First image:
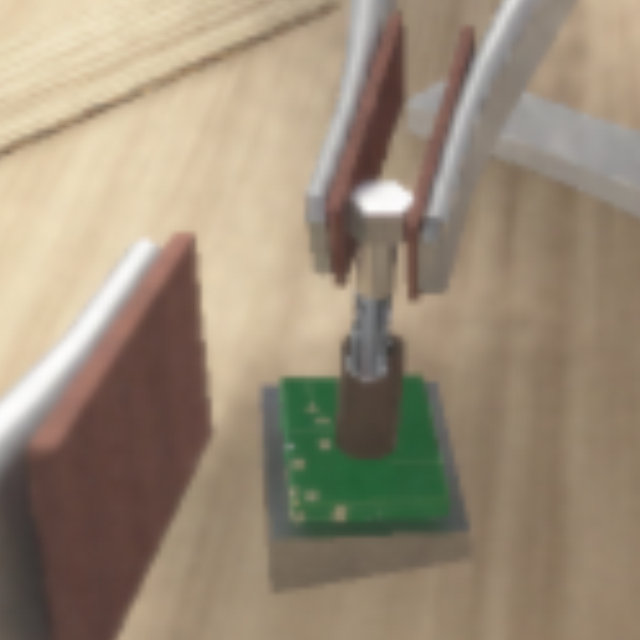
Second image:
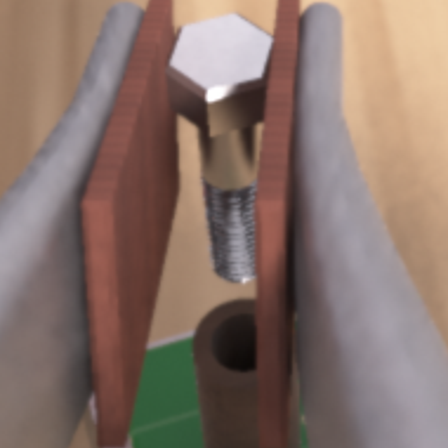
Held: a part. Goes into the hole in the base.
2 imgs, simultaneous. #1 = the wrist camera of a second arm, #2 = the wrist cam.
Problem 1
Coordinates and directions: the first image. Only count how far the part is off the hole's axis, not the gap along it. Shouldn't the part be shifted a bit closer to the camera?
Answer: No
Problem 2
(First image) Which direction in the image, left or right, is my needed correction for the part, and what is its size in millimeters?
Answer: Right, 1 mm
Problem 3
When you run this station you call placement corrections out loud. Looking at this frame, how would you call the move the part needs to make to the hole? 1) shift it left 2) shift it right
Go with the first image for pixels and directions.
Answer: 2
